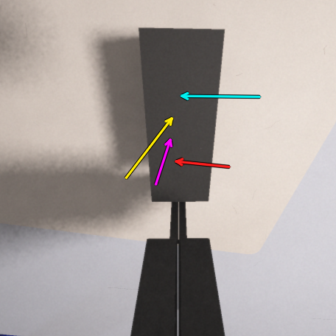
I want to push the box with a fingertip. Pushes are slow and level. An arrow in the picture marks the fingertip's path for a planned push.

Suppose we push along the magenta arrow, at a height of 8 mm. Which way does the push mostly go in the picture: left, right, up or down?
up

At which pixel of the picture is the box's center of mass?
(180, 116)

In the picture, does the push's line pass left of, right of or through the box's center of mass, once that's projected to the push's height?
Through it

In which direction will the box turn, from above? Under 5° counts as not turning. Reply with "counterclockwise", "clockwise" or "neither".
neither
